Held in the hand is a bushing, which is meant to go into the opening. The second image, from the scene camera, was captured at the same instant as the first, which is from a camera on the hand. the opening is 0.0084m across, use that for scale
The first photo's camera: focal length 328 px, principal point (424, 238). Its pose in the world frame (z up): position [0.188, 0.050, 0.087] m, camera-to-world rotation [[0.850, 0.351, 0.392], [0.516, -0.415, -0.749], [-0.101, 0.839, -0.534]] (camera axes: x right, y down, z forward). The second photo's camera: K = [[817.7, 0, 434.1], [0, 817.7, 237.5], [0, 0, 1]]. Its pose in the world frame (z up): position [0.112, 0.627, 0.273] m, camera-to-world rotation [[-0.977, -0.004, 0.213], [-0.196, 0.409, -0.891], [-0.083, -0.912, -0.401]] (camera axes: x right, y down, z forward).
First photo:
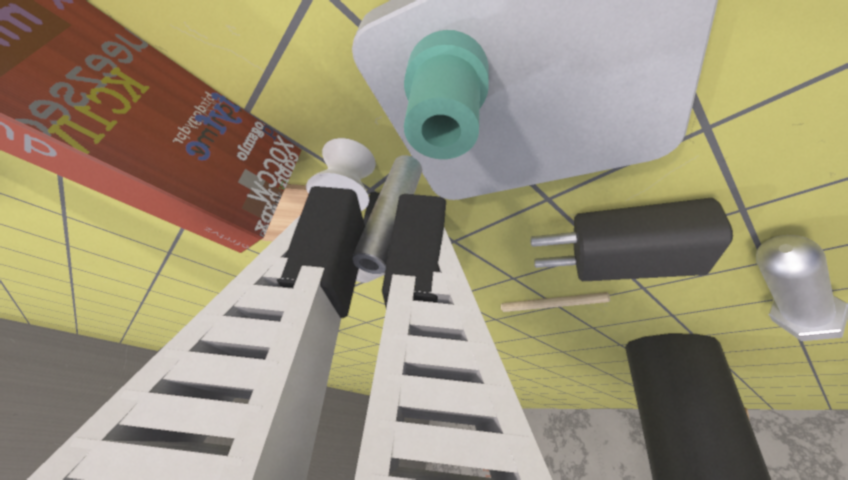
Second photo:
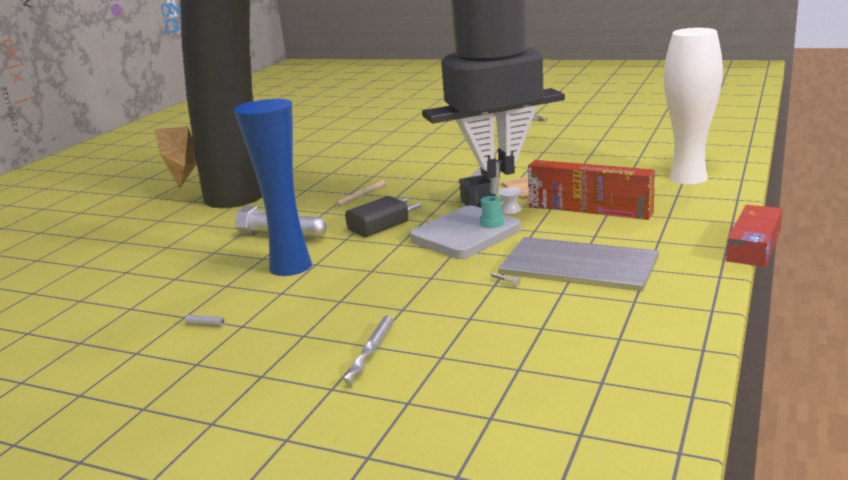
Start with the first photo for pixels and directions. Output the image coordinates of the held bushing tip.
(408, 167)

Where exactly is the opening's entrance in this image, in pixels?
(441, 131)

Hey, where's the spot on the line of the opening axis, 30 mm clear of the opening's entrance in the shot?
(427, 254)

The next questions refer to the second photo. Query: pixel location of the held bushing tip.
(494, 192)

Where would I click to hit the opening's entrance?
(490, 199)

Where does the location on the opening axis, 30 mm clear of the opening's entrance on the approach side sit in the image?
(488, 164)

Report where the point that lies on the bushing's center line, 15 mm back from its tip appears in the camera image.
(495, 175)

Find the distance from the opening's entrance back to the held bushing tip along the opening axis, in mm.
1.6

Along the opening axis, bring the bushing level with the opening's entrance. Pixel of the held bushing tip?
(494, 194)

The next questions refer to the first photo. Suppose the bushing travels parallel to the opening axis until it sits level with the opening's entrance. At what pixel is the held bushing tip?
(409, 162)

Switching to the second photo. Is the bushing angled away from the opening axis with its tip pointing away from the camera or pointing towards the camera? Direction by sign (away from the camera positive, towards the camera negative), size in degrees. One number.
+1

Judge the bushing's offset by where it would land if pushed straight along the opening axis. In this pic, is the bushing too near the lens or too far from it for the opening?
Too far

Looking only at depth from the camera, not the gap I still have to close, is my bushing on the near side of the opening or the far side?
It's on the far side.

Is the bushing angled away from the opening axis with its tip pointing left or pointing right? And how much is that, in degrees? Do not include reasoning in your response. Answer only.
9 deg left

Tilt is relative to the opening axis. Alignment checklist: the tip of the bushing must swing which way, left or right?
right
